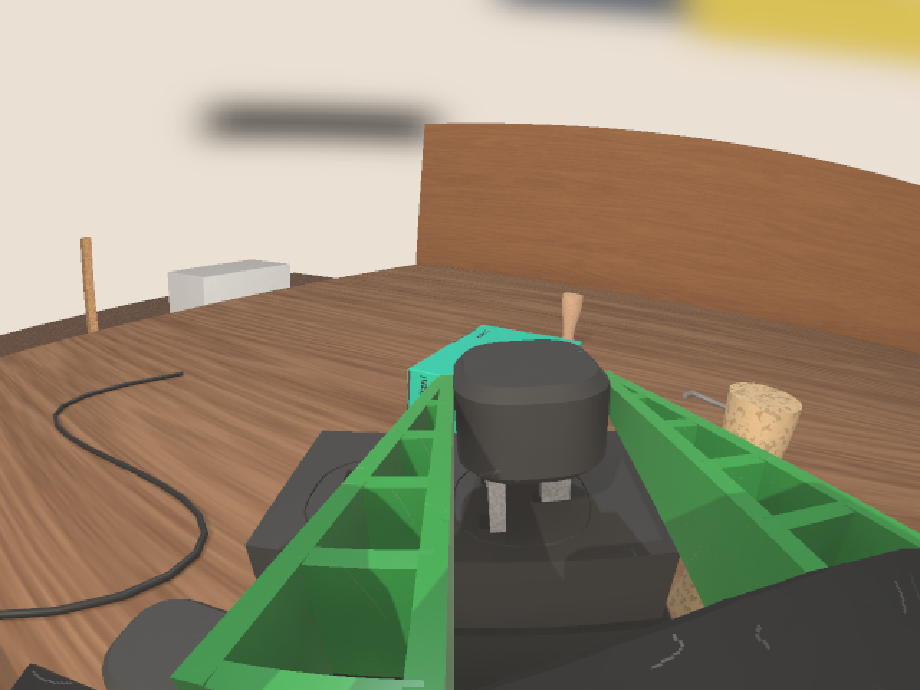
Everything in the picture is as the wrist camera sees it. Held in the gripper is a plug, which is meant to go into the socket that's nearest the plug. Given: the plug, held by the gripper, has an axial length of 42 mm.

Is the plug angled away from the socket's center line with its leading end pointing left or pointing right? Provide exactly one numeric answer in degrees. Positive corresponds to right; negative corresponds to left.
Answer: 2

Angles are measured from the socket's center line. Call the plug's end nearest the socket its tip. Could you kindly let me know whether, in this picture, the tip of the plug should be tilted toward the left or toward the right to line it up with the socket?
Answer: The tip should be tilted toward the left.

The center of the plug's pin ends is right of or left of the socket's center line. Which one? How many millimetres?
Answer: 1.9 mm right

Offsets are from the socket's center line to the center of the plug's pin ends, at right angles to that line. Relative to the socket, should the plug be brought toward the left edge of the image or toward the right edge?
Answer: It should be brought toward the left edge.

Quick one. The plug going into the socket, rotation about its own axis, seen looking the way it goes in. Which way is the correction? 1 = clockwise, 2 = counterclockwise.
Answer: 1

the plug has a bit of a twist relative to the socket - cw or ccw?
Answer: ccw

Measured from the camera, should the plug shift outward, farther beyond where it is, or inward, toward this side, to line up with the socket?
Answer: Outward

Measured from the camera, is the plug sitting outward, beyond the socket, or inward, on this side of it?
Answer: Inward

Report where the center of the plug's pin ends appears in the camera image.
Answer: (528, 500)

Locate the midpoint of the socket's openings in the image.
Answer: (521, 498)

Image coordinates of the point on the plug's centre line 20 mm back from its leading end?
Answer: (528, 438)

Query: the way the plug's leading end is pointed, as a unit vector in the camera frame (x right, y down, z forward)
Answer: [0.06, 0.96, 0.28]

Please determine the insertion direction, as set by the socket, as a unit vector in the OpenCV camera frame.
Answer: [0.02, 0.96, 0.28]

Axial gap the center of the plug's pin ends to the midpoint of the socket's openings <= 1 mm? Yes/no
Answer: yes

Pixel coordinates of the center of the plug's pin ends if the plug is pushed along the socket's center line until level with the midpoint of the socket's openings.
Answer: (528, 502)
